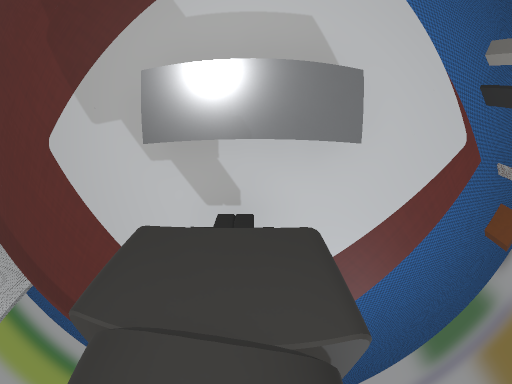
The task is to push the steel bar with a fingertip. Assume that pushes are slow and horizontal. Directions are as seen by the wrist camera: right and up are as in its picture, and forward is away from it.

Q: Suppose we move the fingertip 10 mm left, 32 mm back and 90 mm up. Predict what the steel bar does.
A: It slides, and turns clockwise by about 30° (seen from above).

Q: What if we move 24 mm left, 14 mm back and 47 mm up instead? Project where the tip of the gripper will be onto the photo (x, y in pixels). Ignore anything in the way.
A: (197, 149)
